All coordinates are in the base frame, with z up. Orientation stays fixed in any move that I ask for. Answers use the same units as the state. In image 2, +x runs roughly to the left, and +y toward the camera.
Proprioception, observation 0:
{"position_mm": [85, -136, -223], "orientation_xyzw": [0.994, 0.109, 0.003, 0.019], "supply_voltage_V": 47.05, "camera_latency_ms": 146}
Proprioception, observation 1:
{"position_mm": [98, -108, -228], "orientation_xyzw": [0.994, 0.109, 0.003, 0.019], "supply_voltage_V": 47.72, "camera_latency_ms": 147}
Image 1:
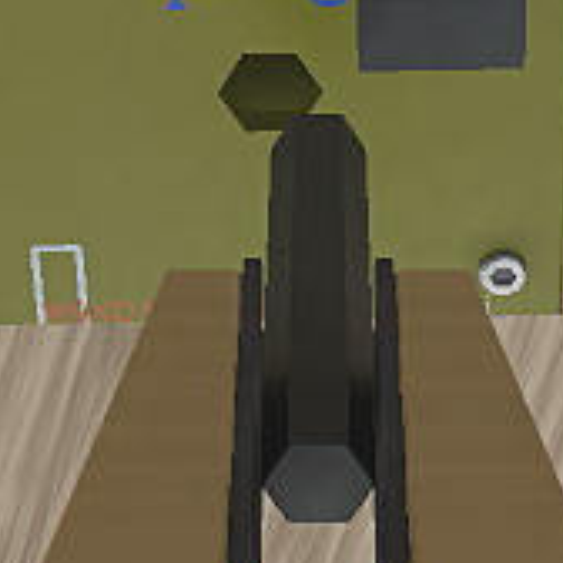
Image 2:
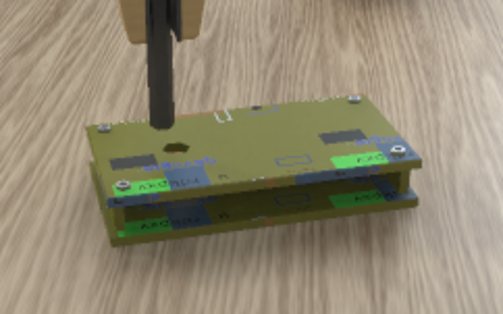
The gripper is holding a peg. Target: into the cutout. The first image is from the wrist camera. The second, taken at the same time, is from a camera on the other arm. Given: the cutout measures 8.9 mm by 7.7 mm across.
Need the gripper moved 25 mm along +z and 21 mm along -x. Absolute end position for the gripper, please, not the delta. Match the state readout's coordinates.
[77, -108, -203]
